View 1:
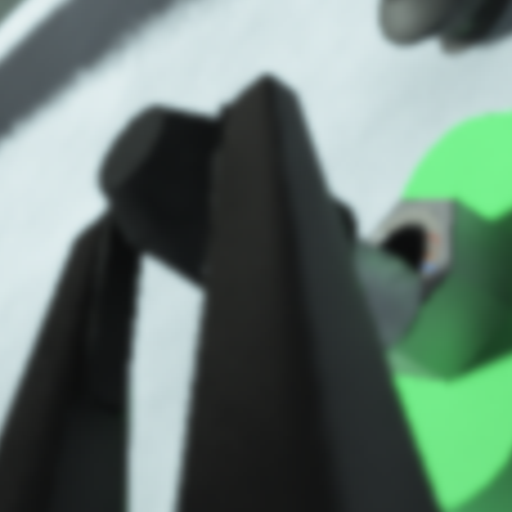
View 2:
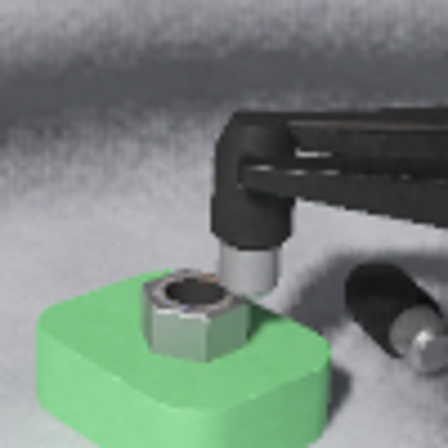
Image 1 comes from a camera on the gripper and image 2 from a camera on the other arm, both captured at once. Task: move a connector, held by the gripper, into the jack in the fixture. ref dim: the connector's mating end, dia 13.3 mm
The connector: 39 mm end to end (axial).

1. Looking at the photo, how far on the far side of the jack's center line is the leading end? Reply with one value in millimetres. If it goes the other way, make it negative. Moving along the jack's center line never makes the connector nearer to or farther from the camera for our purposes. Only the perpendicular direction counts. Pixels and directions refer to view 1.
-9.8
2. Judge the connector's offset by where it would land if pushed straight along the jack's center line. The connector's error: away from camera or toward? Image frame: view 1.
Toward the camera.
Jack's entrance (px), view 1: (391, 268)
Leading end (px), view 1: (392, 323)
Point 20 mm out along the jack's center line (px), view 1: (268, 189)
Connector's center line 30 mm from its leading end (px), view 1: (196, 193)
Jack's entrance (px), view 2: (195, 292)
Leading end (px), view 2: (247, 289)
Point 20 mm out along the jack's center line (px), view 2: (199, 208)
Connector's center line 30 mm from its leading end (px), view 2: (255, 160)
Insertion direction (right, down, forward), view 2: [-0.08, 0.94, 0.32]
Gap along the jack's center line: 1.4 mm
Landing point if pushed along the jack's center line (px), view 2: (246, 295)
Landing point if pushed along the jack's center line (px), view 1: (401, 328)
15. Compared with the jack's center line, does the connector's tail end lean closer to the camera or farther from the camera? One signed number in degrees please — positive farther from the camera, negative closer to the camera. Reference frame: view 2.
1.6
